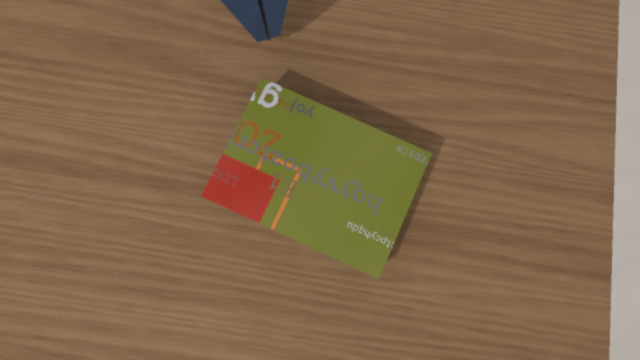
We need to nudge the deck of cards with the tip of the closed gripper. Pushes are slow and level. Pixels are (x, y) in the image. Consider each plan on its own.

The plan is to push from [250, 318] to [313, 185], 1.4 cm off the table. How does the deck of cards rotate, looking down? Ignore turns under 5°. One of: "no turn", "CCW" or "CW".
no turn

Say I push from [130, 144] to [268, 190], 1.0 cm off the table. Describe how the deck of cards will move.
It slides, and turns counterclockwise by about 15° (seen from above).

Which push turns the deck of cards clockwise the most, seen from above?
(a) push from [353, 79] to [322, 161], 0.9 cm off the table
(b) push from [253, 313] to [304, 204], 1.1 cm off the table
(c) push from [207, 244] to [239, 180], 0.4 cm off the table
(c)

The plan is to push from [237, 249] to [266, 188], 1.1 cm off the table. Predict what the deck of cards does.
It slides, and turns clockwise by about 20° (seen from above).

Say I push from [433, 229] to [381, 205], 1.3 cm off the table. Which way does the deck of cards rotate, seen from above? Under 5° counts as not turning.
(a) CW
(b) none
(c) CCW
b

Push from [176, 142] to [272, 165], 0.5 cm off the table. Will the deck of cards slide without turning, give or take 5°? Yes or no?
Yes

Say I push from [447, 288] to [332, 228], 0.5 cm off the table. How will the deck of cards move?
It slides, and turns clockwise by about 20° (seen from above).

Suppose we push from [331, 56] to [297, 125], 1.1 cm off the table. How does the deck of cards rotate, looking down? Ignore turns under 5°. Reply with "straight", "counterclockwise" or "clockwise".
counterclockwise

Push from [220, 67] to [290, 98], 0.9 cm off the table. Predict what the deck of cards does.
It slides, and turns clockwise by about 15° (seen from above).

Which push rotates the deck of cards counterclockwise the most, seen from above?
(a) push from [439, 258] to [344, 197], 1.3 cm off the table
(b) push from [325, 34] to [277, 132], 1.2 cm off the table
(b)
